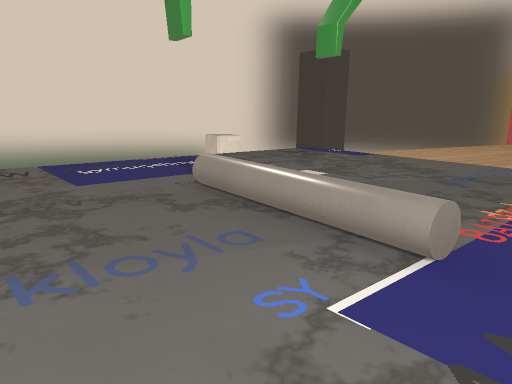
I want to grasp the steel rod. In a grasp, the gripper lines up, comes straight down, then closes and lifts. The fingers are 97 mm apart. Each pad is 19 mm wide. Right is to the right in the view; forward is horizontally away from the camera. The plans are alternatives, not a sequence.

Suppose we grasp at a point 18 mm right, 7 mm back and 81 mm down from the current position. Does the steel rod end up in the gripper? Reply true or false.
true

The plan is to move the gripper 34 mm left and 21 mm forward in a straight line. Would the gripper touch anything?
No
